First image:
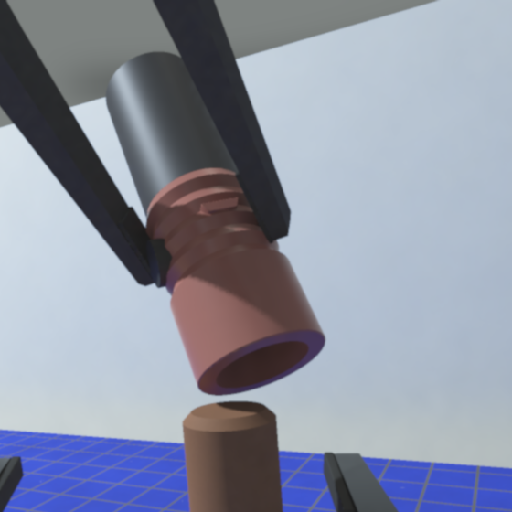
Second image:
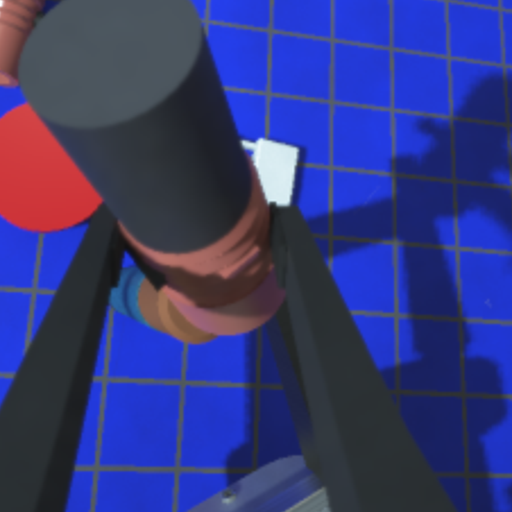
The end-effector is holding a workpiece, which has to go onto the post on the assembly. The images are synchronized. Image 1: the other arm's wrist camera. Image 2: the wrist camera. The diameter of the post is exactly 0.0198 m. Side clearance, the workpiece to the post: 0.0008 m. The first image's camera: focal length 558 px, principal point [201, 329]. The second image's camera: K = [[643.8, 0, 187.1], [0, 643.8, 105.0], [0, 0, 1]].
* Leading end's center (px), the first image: [262, 365]
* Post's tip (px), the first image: [228, 409]
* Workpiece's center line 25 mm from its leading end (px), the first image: [224, 272]
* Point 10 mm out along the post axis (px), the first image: [224, 362]
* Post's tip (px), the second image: [198, 302]
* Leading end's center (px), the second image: [229, 273]
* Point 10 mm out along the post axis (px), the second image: [207, 304]
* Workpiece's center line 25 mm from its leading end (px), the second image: [206, 231]
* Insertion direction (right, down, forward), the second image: [-0.21, 0.25, 0.95]
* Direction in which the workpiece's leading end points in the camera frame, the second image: [0.24, 0.56, 0.79]
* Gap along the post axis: 8 mm
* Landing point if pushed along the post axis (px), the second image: [220, 273]
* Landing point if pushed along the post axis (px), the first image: [265, 402]
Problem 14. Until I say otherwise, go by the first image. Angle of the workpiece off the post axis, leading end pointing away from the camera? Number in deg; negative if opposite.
-29.1
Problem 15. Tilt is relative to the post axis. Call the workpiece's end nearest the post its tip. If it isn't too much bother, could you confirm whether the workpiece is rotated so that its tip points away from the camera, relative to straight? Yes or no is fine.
No
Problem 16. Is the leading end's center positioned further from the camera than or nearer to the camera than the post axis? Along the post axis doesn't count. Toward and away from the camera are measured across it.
Further
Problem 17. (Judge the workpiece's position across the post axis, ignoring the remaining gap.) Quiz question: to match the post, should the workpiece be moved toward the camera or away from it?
Toward it
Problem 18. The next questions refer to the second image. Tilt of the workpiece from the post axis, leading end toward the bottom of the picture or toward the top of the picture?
Down
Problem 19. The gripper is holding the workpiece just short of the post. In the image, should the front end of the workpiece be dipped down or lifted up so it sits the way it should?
up
